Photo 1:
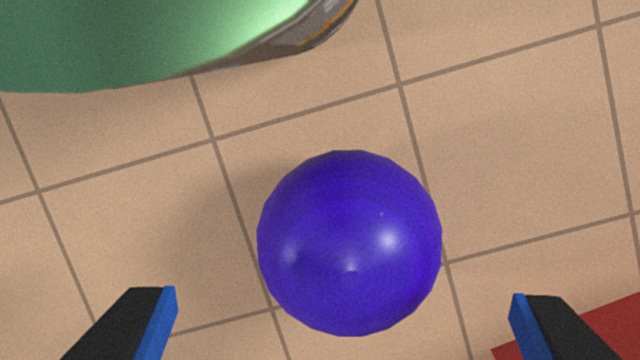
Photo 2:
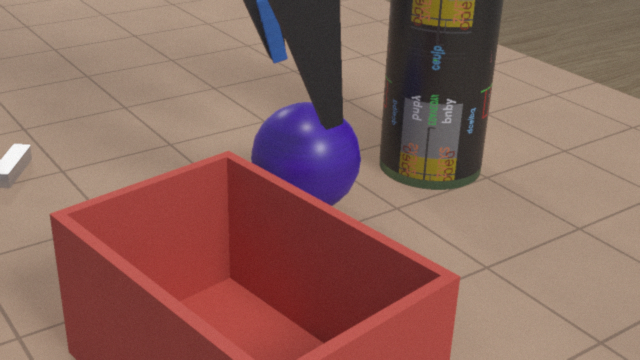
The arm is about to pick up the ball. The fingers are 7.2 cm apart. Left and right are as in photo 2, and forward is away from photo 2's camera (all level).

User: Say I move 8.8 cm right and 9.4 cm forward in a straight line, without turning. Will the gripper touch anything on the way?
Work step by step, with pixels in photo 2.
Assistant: Path of the gripper's tip: (302, 88) to (466, 29)
Height above the table: 5.8 cm to 5.8 cm
After 7.0 cm, a finger hits the can at (436, 75).
Answer: Yes.
